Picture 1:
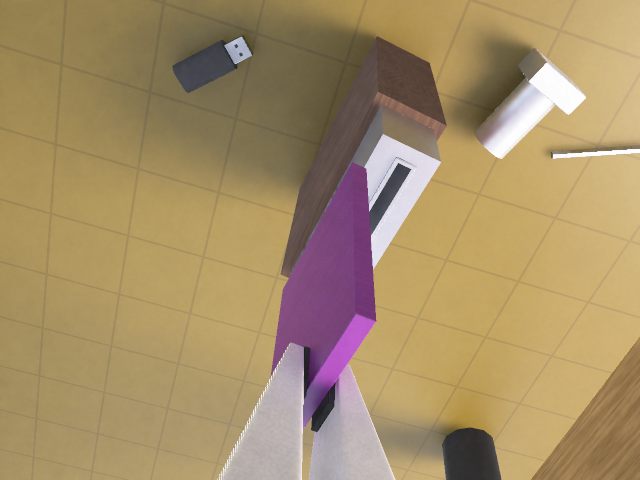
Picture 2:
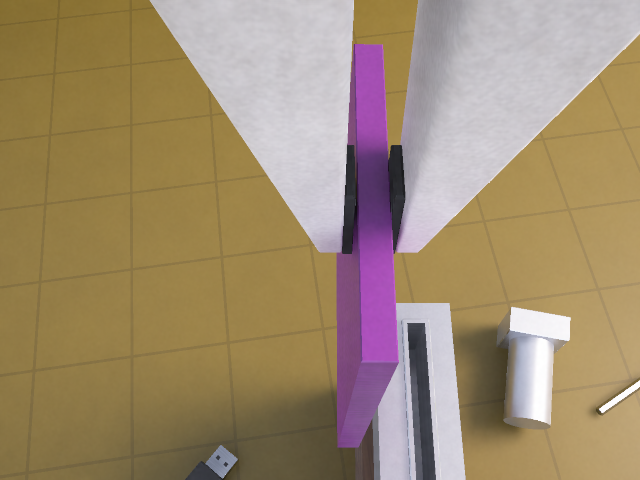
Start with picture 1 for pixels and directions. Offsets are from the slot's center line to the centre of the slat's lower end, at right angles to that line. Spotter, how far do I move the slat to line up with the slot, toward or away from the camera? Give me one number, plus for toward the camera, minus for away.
-19.2 mm

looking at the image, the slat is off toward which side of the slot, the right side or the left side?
the left side

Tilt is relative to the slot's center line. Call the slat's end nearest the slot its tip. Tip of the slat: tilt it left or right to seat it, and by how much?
Right by 2°
